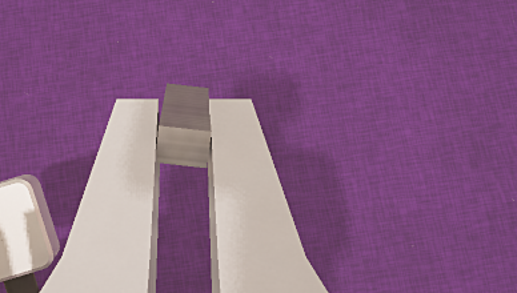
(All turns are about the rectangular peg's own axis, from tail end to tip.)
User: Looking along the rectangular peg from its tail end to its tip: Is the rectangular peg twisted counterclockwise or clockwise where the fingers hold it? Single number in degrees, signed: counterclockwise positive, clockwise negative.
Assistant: -6
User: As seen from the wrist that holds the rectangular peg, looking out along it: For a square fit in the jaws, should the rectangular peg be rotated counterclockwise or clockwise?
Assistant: counterclockwise
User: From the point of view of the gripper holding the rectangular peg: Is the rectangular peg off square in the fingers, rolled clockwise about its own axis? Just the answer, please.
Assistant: yes
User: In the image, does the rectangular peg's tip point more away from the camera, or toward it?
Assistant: away
